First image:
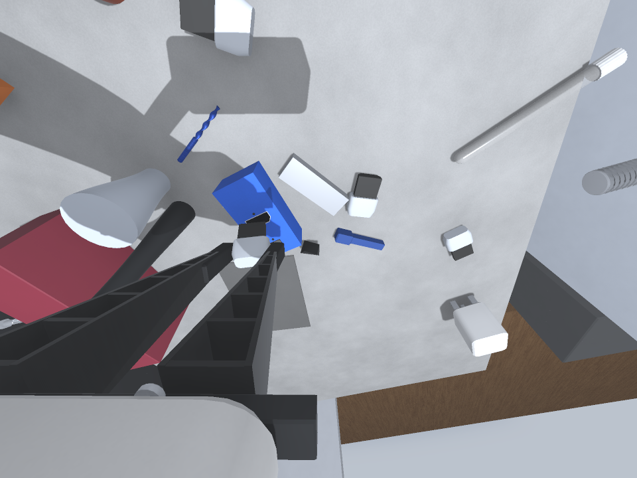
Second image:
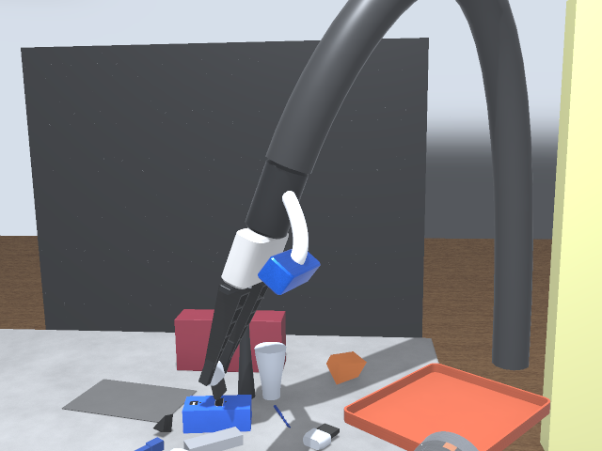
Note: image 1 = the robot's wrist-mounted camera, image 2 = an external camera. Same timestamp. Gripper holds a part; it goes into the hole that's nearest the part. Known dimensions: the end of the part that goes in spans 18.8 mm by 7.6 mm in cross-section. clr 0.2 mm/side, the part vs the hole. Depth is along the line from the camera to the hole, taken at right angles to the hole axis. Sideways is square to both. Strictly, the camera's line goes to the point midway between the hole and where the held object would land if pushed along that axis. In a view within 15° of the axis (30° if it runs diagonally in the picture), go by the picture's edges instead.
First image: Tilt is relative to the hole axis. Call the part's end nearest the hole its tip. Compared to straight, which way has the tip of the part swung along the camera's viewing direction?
Toward the camera
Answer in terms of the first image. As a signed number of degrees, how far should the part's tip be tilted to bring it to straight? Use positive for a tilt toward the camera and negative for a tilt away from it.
-5°
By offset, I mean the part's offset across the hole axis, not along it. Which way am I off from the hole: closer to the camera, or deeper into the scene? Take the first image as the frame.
Deeper into the scene.
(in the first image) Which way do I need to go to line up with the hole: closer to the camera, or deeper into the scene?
Closer to the camera.
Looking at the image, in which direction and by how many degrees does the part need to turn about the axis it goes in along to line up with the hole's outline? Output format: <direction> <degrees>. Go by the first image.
counterclockwise 24
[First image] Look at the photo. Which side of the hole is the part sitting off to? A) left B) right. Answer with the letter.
A
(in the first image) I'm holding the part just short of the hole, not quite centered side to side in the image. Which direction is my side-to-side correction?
Rightward.
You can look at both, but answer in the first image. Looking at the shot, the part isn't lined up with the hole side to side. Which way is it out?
Left
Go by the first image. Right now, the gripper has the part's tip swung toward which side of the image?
Left
